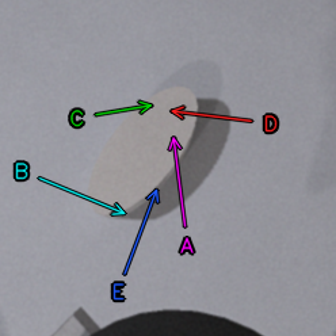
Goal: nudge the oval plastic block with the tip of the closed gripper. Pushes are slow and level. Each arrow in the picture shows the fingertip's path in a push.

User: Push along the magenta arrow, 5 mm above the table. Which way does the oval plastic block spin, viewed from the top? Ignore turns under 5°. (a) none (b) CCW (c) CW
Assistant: b
